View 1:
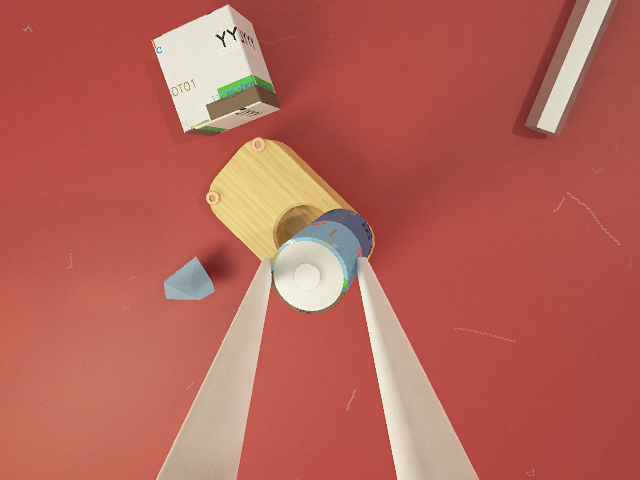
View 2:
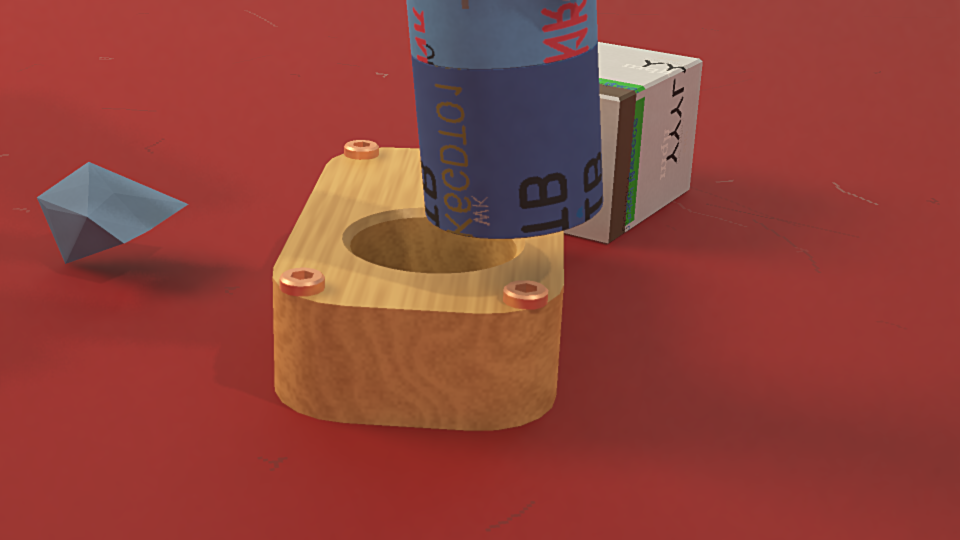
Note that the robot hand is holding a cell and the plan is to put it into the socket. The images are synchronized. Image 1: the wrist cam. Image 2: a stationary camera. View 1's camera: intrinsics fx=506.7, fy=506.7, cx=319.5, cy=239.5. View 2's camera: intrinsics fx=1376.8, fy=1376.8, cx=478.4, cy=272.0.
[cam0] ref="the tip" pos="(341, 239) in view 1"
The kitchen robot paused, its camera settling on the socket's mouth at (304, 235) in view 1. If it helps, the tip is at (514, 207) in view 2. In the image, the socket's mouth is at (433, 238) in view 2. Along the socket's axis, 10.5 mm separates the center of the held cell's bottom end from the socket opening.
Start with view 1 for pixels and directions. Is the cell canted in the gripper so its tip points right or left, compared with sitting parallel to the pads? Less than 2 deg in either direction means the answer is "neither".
right
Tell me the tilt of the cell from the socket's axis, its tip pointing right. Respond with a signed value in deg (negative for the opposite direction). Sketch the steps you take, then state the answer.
Tip at (341, 239)
50 mm back along its center line: (307, 276)
If it were straight, that would be at (317, 263)
The difference has a component of 9.4 px left
At about 3.08 px/mm, that's 9.4 / 3.08 = 3.1 mm
Its rear end leans asin(3.1 / 50) = 4° that way, so its tip points right
Answer: 4
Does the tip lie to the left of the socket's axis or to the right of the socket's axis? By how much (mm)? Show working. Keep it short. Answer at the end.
Tip at (341, 239), socket at (304, 235)
Gap along the axis ≈ 10.5 mm
Pushed straight in, it lands at (345, 235)
Its miss has a component of 40.8 px right
Scale that way ≈ 2.25 px/mm
Offset = 40.8 / 2.25 = 18.1 mm
Answer: 18.1 mm right
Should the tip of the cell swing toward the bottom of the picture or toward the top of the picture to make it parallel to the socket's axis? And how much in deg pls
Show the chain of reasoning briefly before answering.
Tip at (341, 239)
50 mm back along its center line: (307, 276)
If it were straight, that would be at (317, 263)
The difference has a component of 13.7 px toward the bottom of the picture
At about 3.08 px/mm, that's 13.7 / 3.08 = 4.4 mm
Its rear end leans asin(4.4 / 50) = 5° that way, so its tip points toward the top of the picture
Answer: 5 deg down
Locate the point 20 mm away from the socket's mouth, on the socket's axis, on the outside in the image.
(293, 242)
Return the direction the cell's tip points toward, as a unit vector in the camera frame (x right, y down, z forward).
[0.26, -0.24, 0.94]
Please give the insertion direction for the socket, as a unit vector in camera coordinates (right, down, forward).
[0.20, -0.15, 0.97]
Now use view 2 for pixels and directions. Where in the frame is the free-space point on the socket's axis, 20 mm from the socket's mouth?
(437, 116)
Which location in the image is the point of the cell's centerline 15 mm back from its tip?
(508, 108)
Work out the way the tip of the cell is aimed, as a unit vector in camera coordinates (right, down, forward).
[0.07, 0.92, 0.39]
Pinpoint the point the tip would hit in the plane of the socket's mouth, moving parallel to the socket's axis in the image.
(510, 274)
